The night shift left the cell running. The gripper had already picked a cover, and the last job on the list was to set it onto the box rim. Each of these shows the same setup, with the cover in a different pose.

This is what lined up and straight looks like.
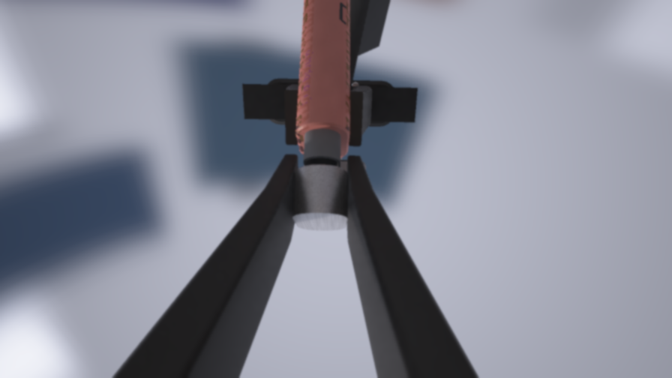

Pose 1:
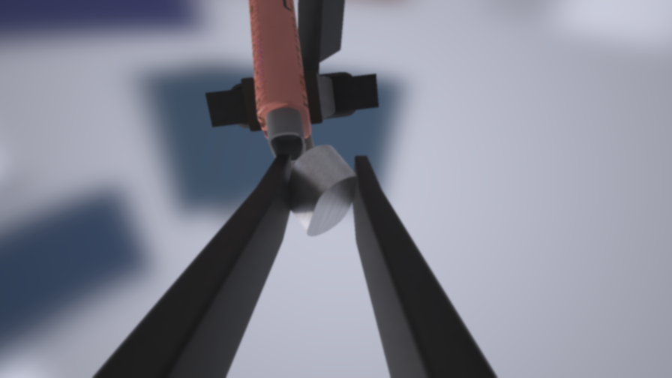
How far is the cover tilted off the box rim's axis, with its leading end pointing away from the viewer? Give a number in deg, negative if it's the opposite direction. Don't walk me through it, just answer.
13.7
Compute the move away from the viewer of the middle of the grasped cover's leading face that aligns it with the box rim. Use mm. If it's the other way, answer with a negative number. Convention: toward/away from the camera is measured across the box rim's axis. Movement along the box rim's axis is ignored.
2.4
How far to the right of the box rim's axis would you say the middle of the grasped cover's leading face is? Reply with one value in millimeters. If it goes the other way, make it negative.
5.5
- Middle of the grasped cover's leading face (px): x=308, y=176
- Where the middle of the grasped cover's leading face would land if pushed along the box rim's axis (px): x=304, y=144
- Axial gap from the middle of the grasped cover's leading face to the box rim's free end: 11.6 mm
